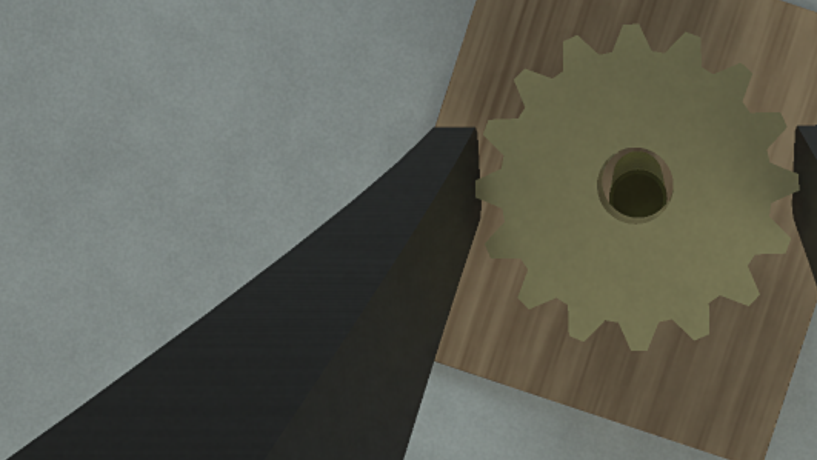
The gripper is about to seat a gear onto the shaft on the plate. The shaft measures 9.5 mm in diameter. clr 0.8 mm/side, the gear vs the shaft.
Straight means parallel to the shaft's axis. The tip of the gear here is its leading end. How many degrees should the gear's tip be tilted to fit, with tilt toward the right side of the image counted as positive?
-2.5°
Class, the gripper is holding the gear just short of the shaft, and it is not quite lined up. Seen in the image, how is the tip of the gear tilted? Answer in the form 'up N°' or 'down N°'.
down 4.4°
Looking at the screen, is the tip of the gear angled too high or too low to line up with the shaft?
Too low
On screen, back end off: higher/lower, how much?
Higher, 4.4°
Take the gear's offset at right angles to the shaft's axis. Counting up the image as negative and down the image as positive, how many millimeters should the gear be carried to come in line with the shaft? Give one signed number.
+3.6 mm
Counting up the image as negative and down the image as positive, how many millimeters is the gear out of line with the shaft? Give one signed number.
-3.6 mm
